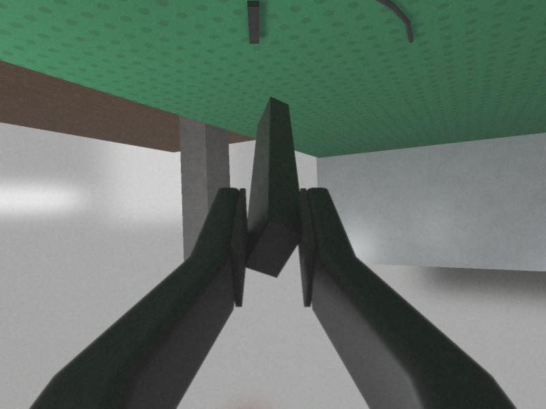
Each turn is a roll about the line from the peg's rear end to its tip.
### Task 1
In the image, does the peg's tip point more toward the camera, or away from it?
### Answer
Away

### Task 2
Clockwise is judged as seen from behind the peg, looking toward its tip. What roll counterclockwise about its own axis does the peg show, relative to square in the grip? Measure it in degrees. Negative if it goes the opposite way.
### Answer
-24

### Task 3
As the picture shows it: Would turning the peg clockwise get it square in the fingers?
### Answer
No
